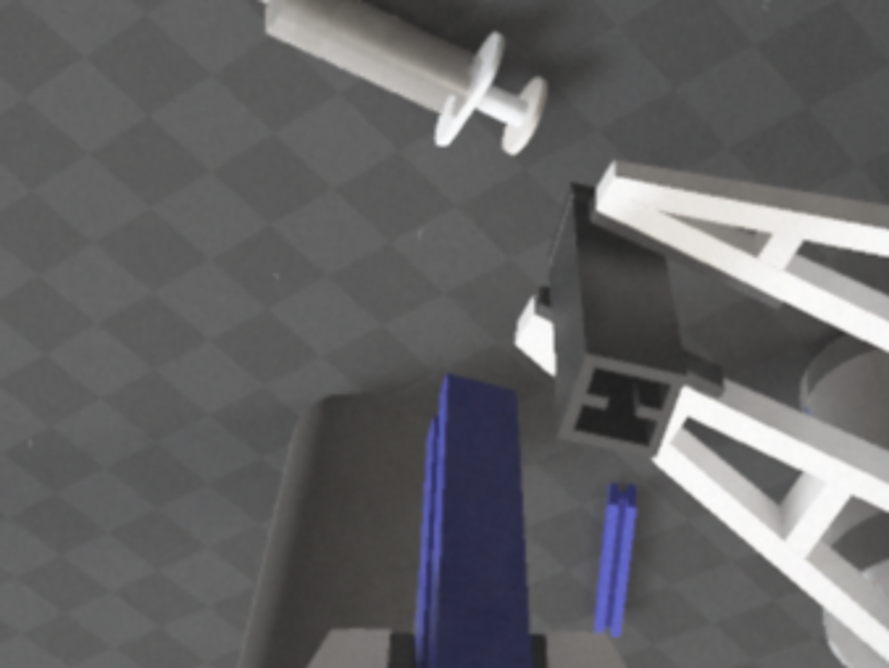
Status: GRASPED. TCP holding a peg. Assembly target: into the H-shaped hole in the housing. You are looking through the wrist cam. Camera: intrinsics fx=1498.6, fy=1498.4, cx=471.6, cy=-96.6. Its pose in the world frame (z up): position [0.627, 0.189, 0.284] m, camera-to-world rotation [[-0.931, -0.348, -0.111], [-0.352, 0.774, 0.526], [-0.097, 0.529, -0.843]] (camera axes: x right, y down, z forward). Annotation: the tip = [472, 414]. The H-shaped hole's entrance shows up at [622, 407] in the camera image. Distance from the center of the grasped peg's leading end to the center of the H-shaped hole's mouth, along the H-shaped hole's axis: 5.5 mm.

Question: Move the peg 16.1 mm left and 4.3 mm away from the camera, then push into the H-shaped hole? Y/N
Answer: No. That move goes the wrong way. Tilt the peg's back end 10 degrees away from the camera, pivoting on its tip. Move the peg 16.1 mm right and 4.3 mm away from the camera. Then slide it straight in.

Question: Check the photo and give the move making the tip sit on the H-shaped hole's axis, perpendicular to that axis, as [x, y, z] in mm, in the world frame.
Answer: [-16.5, -2.8, -0.6]

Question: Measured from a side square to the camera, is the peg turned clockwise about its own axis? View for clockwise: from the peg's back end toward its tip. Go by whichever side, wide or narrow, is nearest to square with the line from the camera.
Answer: Yes

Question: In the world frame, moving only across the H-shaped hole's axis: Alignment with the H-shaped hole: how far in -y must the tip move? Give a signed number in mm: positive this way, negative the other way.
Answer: 2.8

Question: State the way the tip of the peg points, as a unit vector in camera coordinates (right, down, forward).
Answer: [0.00, -0.17, 0.99]

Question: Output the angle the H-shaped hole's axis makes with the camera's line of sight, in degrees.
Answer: 39 degrees

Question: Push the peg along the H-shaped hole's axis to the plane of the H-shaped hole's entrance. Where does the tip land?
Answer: [473, 380]
